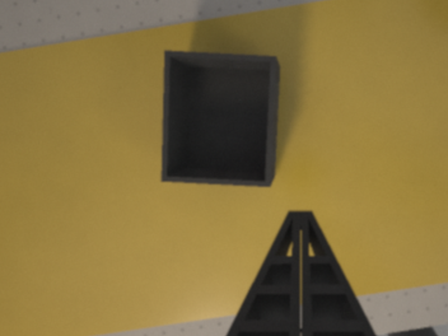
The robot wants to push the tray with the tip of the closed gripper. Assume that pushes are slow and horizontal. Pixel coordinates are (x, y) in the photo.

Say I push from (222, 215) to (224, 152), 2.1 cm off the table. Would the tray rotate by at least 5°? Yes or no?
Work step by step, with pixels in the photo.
In the photo, it goes mostly up.
The center of mass is at (226, 119).
The push's line passes through the center of mass.
Pushing up, through the center of mass, slides it with almost no turn.
Answer: No
